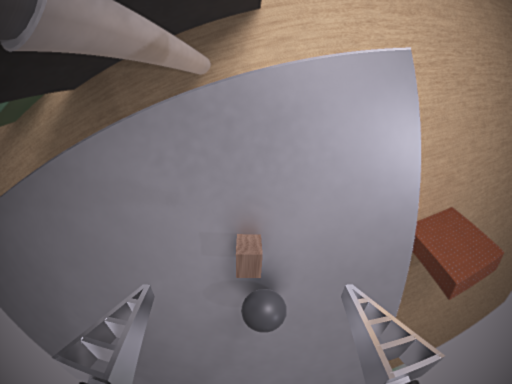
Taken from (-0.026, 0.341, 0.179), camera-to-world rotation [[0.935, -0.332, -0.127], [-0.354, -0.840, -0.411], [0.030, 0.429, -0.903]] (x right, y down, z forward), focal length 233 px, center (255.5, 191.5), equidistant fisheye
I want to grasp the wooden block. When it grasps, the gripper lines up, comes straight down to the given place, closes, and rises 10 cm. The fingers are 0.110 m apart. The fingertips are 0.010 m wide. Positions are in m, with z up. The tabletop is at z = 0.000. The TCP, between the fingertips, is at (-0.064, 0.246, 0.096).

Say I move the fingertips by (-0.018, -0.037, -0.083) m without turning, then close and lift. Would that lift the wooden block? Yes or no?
Yes

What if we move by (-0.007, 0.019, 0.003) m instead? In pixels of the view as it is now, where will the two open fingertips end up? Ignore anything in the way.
(122, 273) and (327, 279)

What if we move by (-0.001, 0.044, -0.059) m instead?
(146, 184) and (303, 185)

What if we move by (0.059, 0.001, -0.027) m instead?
(245, 234) and (406, 228)

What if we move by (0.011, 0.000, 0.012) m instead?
(161, 305) and (367, 300)
